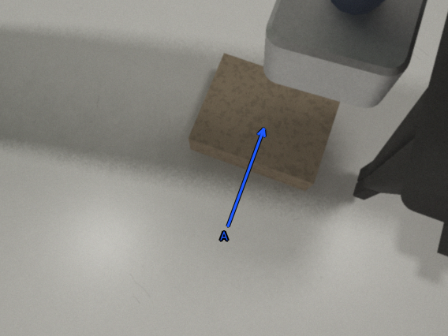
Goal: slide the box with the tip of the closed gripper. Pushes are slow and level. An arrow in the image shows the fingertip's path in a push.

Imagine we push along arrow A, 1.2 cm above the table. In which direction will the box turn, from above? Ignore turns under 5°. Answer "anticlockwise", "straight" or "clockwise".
straight
